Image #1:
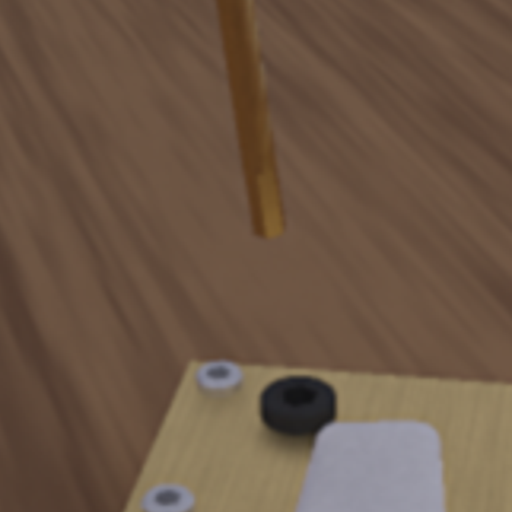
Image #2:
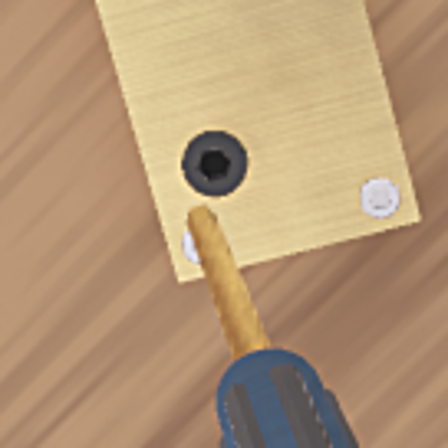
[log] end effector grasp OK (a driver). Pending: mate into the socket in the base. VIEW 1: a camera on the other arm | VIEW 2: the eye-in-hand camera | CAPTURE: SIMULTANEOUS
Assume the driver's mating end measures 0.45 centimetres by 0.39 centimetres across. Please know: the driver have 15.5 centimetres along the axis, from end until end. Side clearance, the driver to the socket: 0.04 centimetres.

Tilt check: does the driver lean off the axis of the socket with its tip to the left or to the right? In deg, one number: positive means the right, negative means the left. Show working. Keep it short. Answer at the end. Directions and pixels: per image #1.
Tip at (270, 231)
30 mm back along its center line: (238, 25)
If it were straight, that would be at (261, 14)
The difference has a component of 23.1 px to the left
At about 8.25 px/mm, that's 23.1 / 8.25 = 2.8 mm
Its back end leans asin(2.8 / 30) = 5° that way, so its tip points to the right
So: +5
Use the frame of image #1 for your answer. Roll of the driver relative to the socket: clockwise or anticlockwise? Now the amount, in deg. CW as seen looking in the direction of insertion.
anticlockwise, 2°
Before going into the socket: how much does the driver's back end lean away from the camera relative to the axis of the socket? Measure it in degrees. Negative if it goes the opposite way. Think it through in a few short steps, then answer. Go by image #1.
If it were straight, the driver would be seen about 62° from end-on
It's seen about 57° from end-on
Its back end leans 62 - 57 = 5° nearer to the camera, so its tip points further from the camera
So: -5
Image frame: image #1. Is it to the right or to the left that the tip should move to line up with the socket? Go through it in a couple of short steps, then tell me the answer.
Tip at (270, 231), socket at (297, 394)
Gap along the axis ≈ 23.5 mm
Pushed straight in, it lands at (276, 383)
Its miss has a component of 20.8 px to the left
Scale that way ≈ 7.34 px/mm
Offset = 20.8 / 7.34 = 2.8 mm
So: right
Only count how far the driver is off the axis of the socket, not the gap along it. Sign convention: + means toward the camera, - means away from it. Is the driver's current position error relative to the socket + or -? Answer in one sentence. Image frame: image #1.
The error is -.
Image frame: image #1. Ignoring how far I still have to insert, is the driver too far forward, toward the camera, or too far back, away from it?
It's too far back.
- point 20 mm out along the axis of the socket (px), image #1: (293, 264)
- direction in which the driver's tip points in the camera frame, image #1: [0.10, 0.78, 0.62]
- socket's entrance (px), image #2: (214, 165)
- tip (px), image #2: (200, 218)
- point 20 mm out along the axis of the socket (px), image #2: (210, 188)
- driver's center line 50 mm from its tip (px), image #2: (237, 315)
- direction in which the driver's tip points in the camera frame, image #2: [-0.08, -0.37, 0.93]
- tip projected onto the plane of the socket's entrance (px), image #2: (206, 189)
